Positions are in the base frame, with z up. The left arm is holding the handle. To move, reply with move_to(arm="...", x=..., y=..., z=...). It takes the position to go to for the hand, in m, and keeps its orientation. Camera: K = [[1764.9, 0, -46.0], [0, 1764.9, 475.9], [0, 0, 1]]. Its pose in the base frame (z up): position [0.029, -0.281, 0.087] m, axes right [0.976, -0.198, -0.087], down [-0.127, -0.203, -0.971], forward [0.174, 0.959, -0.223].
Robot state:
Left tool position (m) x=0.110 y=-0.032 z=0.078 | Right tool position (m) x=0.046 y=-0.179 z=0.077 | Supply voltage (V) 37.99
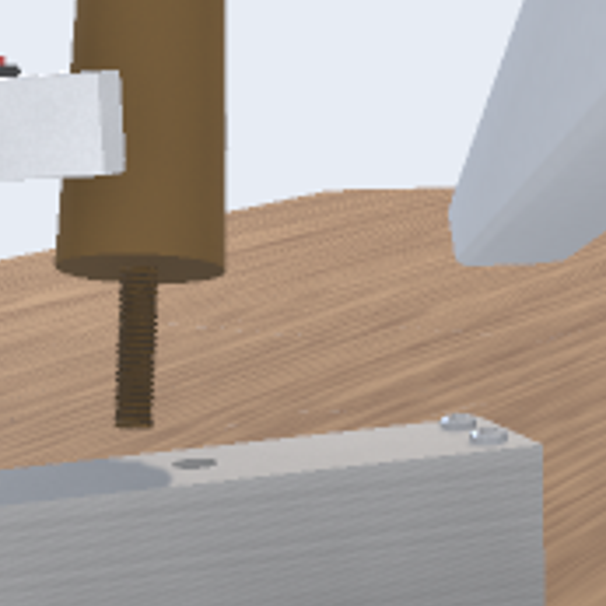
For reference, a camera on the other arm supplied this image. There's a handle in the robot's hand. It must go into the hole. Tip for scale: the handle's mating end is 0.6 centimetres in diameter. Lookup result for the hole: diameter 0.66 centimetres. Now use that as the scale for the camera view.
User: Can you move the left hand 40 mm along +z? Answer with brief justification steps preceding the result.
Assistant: Now at x=0.110 y=-0.032 z=0.078
Move by x=0.000 y=0.000 z=0.040
x: 0.110 + 0.000 = 0.110
y: -0.032 + 0.000 = -0.032
z: 0.078 + 0.040 = 0.118
Answer: move_to(arm="left", x=0.110, y=-0.032, z=0.118)
